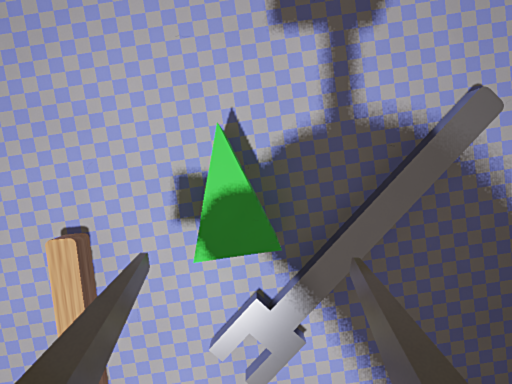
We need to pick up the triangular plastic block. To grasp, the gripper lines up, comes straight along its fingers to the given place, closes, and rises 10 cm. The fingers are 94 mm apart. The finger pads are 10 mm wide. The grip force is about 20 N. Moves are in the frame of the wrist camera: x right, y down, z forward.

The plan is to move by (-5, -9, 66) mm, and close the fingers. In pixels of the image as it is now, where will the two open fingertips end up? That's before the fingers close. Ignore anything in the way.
(175, 225) and (313, 228)

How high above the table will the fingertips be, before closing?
5 mm

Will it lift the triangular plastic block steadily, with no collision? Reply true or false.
true

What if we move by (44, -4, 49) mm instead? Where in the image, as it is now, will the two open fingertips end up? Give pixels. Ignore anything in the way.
(247, 235) and (396, 238)

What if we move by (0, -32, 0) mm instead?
(149, 190) and (350, 195)
